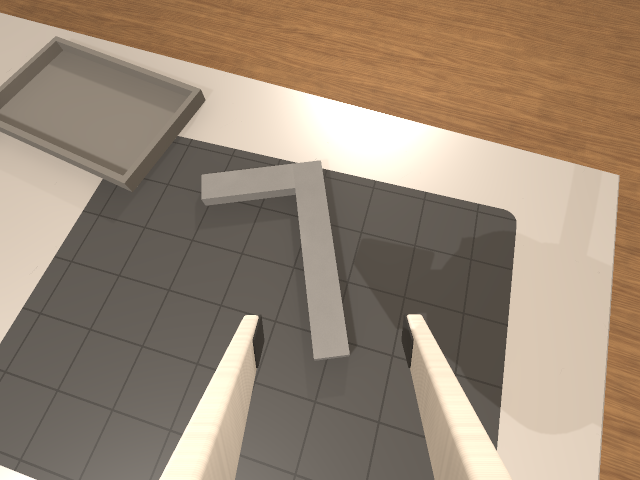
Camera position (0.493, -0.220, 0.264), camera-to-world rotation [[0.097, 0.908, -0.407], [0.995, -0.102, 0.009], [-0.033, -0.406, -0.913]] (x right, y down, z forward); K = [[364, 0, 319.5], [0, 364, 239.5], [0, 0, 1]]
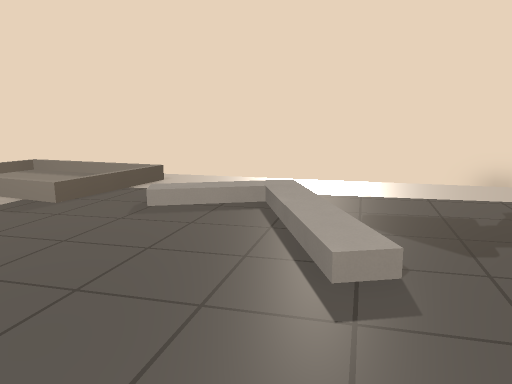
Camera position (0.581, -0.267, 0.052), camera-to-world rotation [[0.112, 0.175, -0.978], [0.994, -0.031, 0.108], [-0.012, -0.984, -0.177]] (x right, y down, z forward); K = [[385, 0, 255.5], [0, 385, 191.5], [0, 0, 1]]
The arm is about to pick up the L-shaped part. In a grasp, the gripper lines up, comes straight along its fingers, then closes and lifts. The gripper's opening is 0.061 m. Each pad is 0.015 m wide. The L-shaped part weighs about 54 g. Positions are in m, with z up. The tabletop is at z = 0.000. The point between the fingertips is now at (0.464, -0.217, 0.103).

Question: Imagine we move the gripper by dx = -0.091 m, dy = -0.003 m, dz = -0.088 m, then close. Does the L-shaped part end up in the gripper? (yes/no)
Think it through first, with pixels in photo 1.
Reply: Open fingertips: (275, 229) and (355, 228)
Their height above the table: 0.014 m
Way in: clear.
The fingers overlap it by 0.003 m from their tips.
Width at the pads: 0.024 m
Once gripped, the pads press on it about 10° from head-on.
Weight: about 54 g
Center of mass: (294, 227)
The pads can hold that.
Answer: yes

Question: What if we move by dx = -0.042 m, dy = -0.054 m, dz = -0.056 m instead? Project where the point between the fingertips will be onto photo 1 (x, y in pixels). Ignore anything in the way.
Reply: (239, 286)

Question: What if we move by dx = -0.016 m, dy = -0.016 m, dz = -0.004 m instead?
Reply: (293, 297)

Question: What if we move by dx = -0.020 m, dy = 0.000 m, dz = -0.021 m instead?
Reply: (328, 296)
